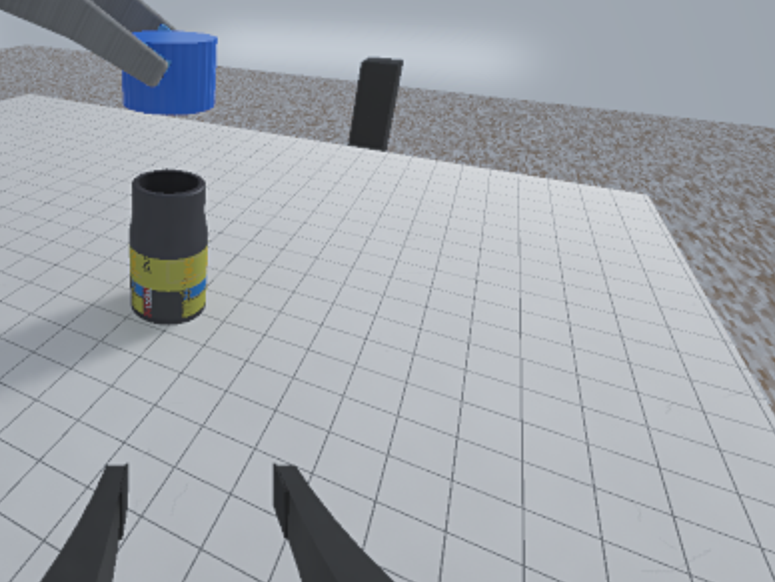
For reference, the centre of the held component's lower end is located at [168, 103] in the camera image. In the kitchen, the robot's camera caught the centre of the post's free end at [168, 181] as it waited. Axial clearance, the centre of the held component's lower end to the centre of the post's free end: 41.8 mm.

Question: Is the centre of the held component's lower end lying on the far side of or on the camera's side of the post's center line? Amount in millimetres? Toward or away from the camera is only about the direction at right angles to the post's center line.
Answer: Hard to tell from this view: probably between 5.0 mm to the camera's side and 7.0 mm to the far side. I'd look again from closer, or from another side.

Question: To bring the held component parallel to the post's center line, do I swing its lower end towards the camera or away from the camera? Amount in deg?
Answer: 0°

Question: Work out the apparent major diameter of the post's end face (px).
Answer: 71 px

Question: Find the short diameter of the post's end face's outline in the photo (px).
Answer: 26 px

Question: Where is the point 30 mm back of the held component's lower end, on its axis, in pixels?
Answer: [169, 40]

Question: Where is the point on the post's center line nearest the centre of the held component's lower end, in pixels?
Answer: [169, 103]

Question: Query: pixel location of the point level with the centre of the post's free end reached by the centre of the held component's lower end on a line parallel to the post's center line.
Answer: [168, 181]
